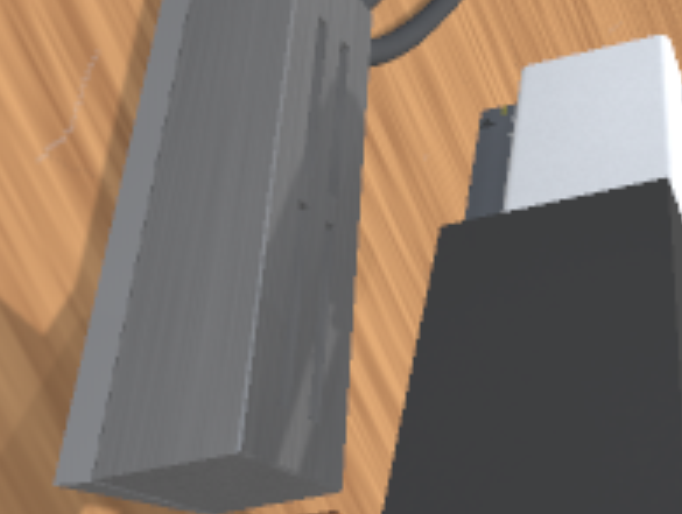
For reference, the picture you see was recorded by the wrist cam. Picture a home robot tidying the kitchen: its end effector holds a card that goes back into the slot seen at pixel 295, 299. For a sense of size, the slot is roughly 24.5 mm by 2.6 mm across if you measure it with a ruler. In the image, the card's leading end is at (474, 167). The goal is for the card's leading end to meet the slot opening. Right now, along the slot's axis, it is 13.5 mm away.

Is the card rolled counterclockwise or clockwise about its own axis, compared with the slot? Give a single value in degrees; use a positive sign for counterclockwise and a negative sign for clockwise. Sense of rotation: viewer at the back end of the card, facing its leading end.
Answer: -21
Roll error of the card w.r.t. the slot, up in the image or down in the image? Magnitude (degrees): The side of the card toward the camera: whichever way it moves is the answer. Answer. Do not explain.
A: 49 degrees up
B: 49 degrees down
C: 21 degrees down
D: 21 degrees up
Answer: D
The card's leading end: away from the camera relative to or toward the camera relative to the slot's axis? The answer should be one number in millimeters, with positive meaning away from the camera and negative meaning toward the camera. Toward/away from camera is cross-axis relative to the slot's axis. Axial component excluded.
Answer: 33.0
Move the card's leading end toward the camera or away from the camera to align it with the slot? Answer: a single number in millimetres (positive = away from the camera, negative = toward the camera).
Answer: -33.0
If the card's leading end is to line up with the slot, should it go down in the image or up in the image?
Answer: Down
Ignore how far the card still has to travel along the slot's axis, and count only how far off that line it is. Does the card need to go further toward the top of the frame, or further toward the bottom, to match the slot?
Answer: Further toward the bottom
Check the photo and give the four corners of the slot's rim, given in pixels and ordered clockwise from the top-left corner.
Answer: (299, 199), (310, 207), (290, 410), (278, 404)
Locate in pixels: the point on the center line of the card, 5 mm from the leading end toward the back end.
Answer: (506, 160)
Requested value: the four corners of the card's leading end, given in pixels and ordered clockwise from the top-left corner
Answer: (480, 110), (484, 120), (468, 230), (463, 220)
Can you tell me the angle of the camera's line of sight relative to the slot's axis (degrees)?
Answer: 61 degrees
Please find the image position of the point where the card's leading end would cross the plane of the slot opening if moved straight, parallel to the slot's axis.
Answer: (391, 185)
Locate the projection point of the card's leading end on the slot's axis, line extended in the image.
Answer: (401, 277)
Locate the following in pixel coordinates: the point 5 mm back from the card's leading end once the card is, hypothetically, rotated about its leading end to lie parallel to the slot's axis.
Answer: (506, 160)
